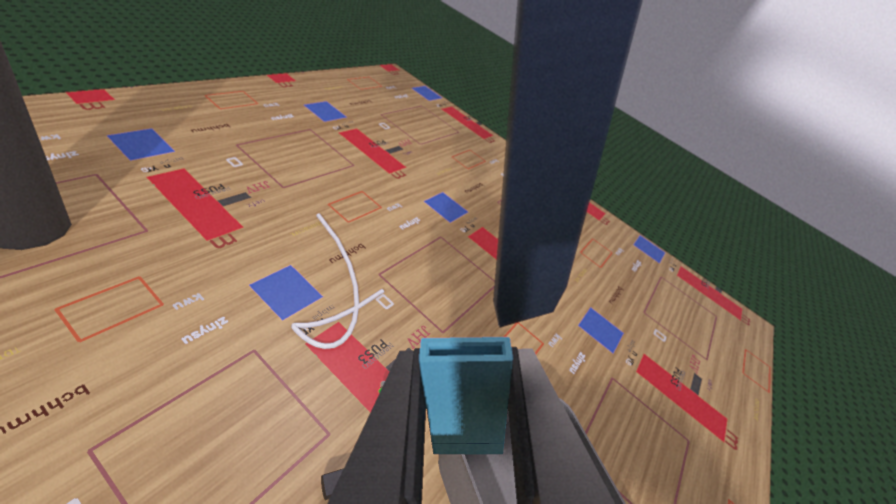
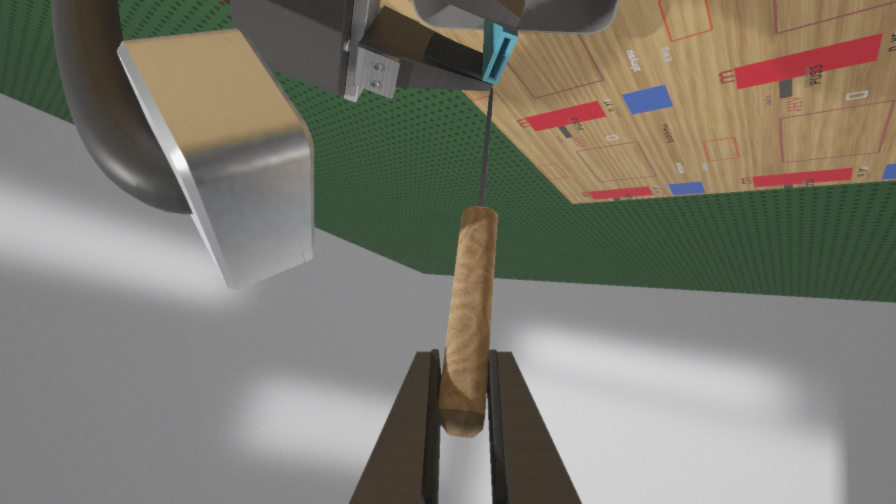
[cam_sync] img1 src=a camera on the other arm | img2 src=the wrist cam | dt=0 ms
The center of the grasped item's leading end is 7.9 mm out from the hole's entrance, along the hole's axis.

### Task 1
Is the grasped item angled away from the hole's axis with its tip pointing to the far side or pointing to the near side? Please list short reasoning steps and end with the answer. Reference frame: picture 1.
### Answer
If it were straight, the grasped item would be seen about 41° from end-on
It's seen about 39° from end-on
Its tail end leans 41 - 39 = 2° to the near side, so its tip points to the far side
So: Far side
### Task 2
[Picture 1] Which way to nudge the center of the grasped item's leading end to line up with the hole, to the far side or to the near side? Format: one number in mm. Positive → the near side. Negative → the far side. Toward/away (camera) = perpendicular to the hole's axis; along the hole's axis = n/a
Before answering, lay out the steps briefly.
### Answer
Picture 1: tip at [526, 318], hole at [465, 349]
Picture 2: tip at [491, 101], hole at [499, 59]
Let g be the gap along the axis, d the offset away from picture 1's camera, and s the offset to the right in picture 1
s ≈ 12.9 mm
In picture 1 it looks 6.2 mm out along the axis: 0.6 g + 0.8 d - 0.09 s = 6.2
In picture 2 it looks -3.7 mm across the axis (right is positive): 0.86 d - 0.51 s = -3.7
Solving: g = 7.8 mm, d = 3.3 mm
So: 3.3
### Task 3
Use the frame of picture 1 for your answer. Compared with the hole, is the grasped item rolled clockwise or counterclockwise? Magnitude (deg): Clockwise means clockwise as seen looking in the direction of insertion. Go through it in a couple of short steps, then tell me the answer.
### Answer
Across its tip, its midline runs from [499, 326] to [552, 311]
Matched to the hole, that would run from [496, 318] to [555, 318]
So it's rolled about 19° counterclockwise
So: 19 degrees counterclockwise
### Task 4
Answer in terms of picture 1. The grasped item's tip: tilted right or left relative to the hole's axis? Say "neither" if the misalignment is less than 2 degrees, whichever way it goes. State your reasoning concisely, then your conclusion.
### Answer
Tip at [526, 318]
50 mm back along its center line: [568, 80]
If it were straight, that would be at [556, 74]
The difference has a component of 10.3 px right
At about 7.7 px/mm, that's 10.3 / 7.7 = 1.3 mm
Its tail end leans asin(1.3 / 50) = 1° that way, so its tip points left
So: neither
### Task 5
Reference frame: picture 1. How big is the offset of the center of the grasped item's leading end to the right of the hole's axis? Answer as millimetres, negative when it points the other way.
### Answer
12.9
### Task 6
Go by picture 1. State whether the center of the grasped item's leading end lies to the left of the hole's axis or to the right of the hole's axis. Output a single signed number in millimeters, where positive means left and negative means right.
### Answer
-12.9
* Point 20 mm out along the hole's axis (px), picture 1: [464, 285]
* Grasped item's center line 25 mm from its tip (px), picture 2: [487, 143]
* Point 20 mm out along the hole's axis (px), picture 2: [500, 90]
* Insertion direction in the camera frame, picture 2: [0.06, -0.82, 0.57]
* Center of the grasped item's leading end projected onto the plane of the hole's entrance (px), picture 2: [491, 90]
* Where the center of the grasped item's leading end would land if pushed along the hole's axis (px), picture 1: [523, 341]
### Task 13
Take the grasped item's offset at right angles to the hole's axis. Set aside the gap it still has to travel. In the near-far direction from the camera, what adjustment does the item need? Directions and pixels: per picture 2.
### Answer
Move it nearer the camera.
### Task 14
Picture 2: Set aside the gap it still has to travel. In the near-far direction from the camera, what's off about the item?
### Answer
It's too far from the camera.
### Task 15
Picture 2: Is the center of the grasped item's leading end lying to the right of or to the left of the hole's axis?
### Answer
Left
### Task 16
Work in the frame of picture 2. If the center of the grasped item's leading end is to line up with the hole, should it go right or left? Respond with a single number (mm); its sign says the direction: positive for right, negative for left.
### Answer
3.4
